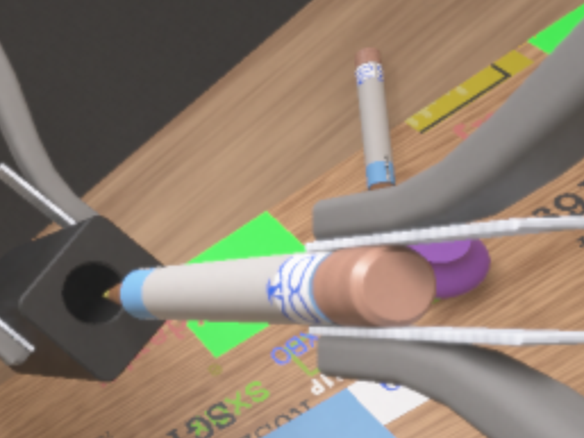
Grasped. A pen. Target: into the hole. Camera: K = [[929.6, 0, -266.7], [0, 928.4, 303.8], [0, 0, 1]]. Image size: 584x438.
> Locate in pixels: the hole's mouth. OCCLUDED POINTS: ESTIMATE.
x=95, y=293
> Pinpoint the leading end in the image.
x=106, y=295
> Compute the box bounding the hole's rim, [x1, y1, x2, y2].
[64, 263, 125, 323]
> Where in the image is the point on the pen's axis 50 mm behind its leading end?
x=205, y=292
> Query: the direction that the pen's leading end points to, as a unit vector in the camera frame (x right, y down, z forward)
[0.04, 0.00, 1.00]
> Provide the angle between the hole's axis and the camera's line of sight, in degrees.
20 degrees
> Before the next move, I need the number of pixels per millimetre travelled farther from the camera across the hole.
4.3
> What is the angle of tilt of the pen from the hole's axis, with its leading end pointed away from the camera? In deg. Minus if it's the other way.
1
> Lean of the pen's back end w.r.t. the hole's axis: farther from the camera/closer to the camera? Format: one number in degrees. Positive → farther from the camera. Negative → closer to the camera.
-1
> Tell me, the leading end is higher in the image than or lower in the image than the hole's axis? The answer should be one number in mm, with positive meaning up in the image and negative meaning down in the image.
-1
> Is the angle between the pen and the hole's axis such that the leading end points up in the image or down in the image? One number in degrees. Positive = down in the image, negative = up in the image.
-3
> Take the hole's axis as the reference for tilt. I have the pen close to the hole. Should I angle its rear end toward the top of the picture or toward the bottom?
Top
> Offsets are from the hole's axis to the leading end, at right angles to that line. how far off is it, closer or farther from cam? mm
farther, 2 mm
